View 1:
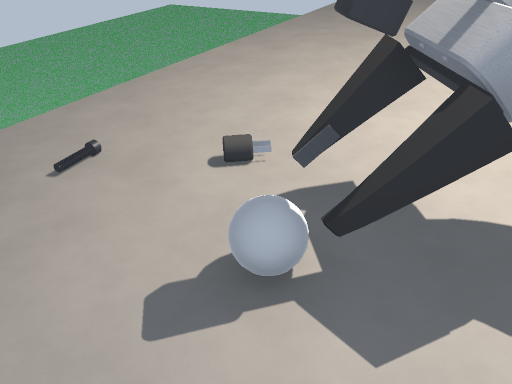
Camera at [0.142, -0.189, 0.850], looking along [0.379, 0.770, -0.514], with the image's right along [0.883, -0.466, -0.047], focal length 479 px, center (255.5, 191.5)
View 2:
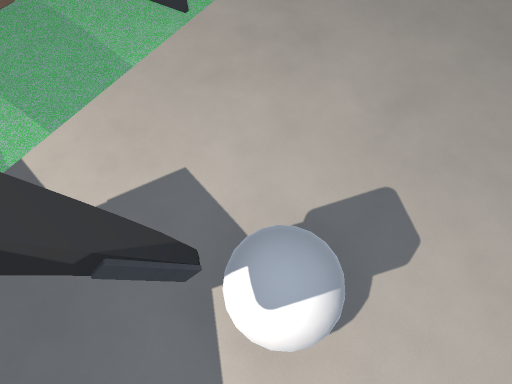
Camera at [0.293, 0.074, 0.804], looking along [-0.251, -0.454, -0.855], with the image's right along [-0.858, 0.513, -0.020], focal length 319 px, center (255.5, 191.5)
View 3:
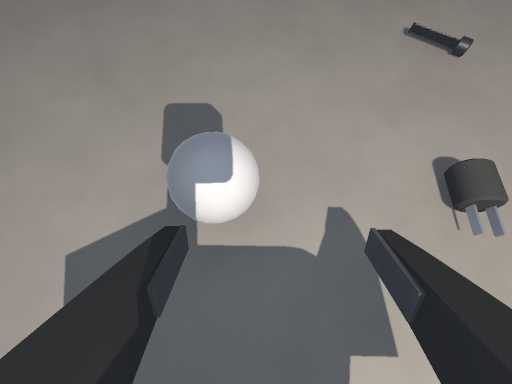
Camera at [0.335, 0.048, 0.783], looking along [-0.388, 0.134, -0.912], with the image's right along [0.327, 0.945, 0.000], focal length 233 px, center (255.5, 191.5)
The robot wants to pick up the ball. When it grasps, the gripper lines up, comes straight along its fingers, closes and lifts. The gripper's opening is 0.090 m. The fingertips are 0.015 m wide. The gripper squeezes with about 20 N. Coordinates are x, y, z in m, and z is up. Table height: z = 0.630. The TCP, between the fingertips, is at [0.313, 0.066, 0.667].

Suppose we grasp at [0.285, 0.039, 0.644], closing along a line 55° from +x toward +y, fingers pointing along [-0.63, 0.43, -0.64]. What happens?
A finger catches its edge, and pushes it aside.
